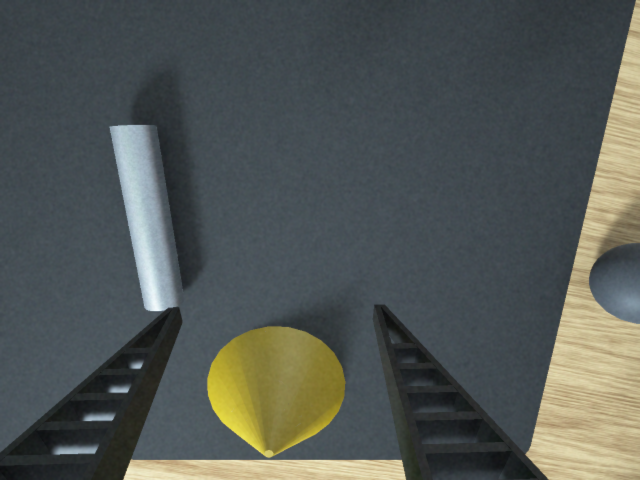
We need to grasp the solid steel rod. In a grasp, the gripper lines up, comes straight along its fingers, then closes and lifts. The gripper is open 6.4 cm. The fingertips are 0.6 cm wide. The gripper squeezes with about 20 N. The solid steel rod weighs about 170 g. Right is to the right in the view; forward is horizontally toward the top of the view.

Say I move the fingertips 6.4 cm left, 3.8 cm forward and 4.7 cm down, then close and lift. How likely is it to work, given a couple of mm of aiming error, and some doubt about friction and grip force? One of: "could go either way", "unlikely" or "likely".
unlikely

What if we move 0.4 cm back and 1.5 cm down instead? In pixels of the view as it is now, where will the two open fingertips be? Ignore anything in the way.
(195, 305) and (365, 303)

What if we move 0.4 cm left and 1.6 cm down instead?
(183, 295) and (354, 293)

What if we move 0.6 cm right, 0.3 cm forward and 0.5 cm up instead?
(192, 313) and (393, 310)

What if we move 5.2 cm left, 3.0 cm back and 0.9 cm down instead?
(54, 379) and (228, 376)

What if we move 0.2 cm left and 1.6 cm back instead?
(179, 357) and (365, 354)

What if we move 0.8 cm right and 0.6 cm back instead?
(206, 330) and (395, 327)

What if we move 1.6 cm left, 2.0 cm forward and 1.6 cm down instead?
(144, 243) and (323, 242)
